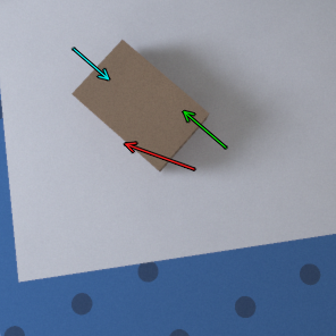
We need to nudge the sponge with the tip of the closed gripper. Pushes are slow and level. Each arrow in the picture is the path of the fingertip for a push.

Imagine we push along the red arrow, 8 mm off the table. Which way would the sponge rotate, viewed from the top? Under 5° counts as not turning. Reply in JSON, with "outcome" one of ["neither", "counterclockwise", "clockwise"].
{"outcome": "clockwise"}
